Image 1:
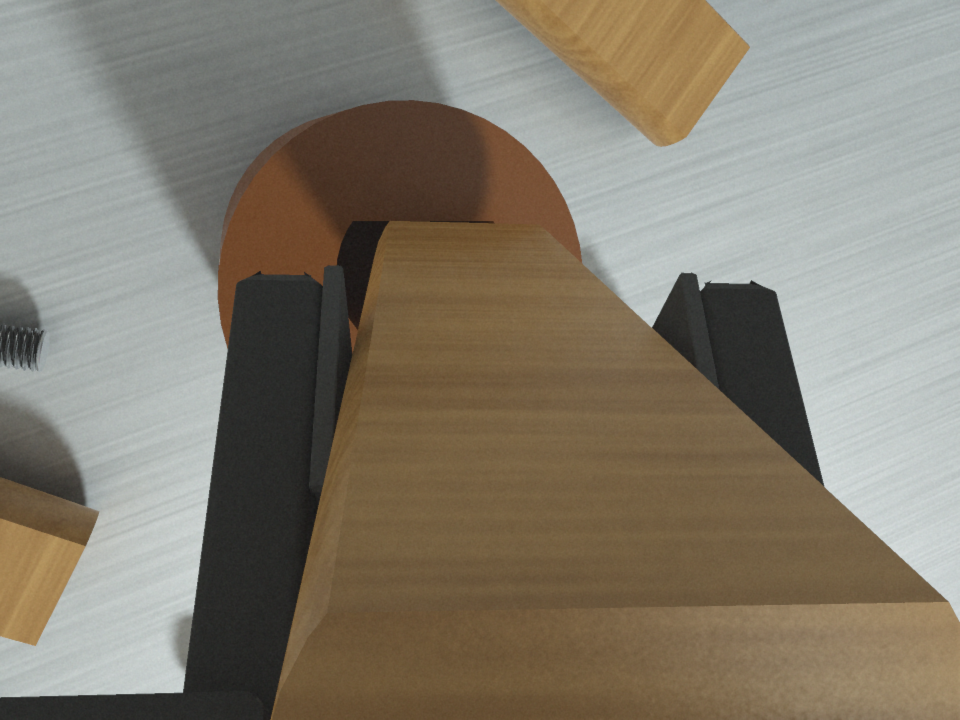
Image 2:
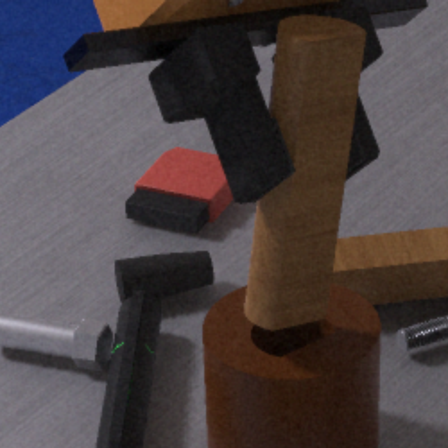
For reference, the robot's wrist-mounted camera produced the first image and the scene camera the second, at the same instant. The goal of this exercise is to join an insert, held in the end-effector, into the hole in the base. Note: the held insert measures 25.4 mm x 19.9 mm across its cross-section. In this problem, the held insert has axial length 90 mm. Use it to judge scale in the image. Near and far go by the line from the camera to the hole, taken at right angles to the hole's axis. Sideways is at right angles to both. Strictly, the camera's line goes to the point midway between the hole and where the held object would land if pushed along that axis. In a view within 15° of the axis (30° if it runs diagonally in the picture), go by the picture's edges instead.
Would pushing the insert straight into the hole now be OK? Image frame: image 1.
Not yet. Swing the insert's tail end 9° toward the top of the picture and 9° further from the camera, pivoting on its leading end. Shift the insert 2.8 mm toward the bottom of the picture and 2.6 mm nearer to the camera. Then slide it straight in.
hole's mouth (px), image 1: (424, 272)
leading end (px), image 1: (463, 274)
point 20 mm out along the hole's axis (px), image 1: (459, 295)
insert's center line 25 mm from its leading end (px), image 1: (478, 319)
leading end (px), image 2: (285, 315)
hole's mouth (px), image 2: (292, 333)
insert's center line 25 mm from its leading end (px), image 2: (295, 240)
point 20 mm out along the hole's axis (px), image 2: (292, 279)
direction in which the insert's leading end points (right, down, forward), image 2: [-0.09, 0.86, 0.51]
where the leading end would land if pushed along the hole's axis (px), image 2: (285, 339)
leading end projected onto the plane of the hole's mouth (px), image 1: (448, 265)
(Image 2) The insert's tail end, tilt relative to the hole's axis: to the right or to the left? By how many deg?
right, 8°
